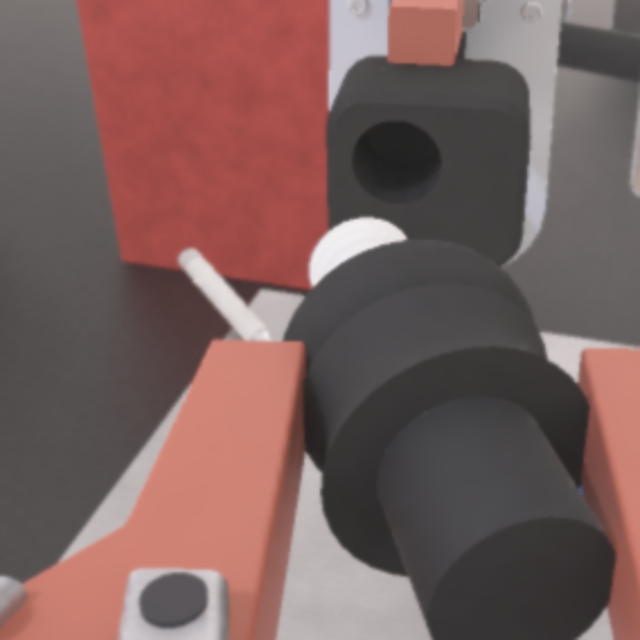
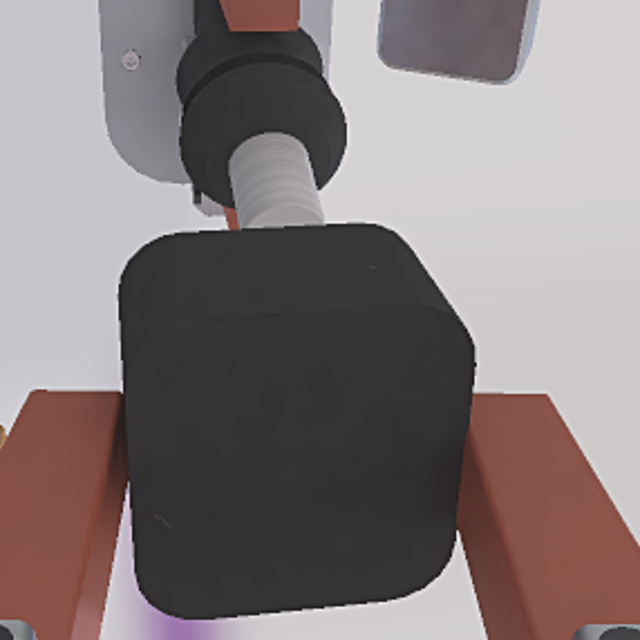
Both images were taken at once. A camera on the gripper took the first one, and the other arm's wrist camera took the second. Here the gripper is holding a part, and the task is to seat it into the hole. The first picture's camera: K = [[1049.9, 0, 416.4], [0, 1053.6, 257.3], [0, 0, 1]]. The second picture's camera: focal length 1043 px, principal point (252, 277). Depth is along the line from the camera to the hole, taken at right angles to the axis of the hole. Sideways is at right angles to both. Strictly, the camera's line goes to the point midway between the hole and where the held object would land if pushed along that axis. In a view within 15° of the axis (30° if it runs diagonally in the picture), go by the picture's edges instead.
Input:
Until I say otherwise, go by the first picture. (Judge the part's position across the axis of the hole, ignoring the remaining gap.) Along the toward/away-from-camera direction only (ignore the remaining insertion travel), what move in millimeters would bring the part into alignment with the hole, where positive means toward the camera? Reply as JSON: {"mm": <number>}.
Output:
{"mm": -6.0}
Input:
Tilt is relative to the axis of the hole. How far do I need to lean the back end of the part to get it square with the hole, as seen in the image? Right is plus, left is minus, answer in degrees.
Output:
-20.2°
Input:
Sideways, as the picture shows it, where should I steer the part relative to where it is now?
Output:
Further right
